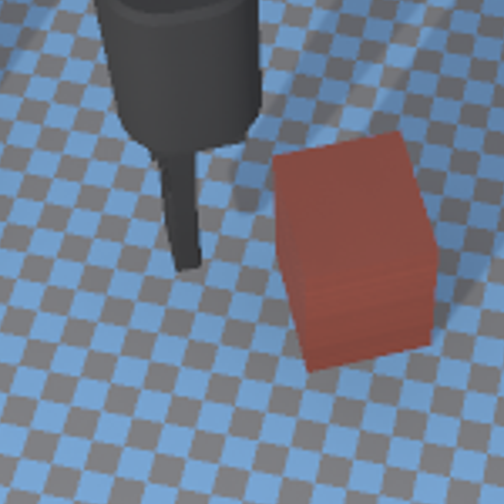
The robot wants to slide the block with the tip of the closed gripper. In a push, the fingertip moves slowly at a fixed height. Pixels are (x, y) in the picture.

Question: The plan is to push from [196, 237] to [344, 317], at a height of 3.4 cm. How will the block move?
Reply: It slides, and turns counterclockwise by about 30° (seen from above).
